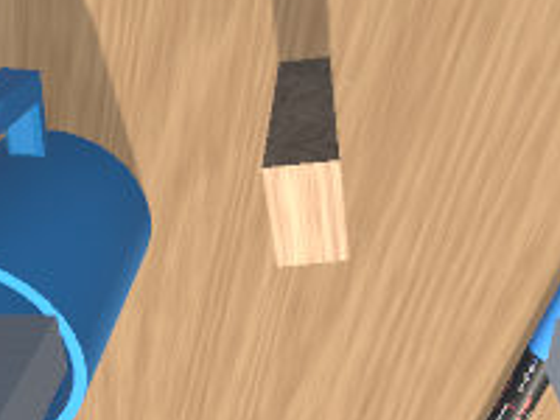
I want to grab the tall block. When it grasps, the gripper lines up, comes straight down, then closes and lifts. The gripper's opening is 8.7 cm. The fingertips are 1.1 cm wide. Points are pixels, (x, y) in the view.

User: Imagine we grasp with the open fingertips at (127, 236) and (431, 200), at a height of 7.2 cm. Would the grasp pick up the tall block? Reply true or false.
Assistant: true
